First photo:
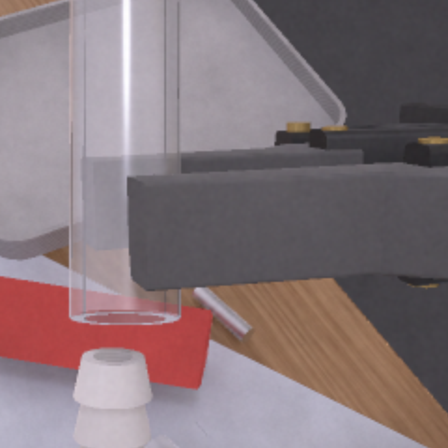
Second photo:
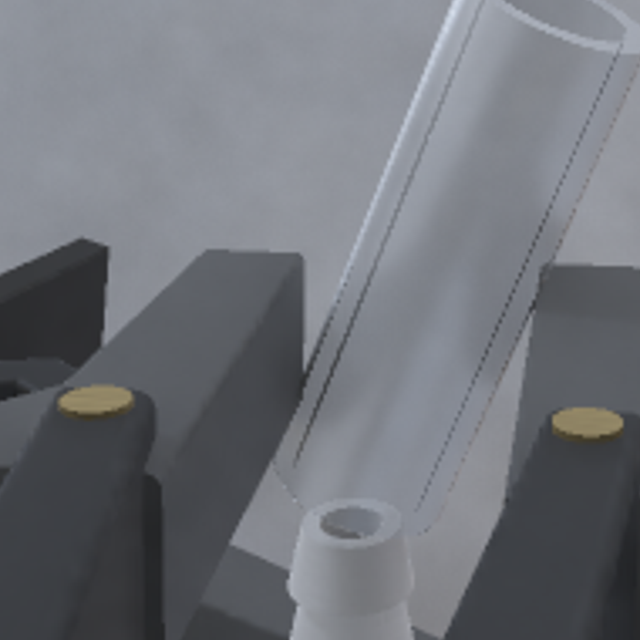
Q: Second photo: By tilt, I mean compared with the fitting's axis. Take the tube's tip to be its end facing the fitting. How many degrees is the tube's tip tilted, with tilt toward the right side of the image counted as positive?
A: -20°
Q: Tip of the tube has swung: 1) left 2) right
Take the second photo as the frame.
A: 1
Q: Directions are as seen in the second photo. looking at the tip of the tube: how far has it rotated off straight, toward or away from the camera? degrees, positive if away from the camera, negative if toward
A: +8°
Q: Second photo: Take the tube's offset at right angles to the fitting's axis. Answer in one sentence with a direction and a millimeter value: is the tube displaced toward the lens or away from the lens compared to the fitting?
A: It is displaced 2 mm toward the lens.
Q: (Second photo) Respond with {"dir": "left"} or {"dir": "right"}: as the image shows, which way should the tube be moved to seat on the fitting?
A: {"dir": "left"}
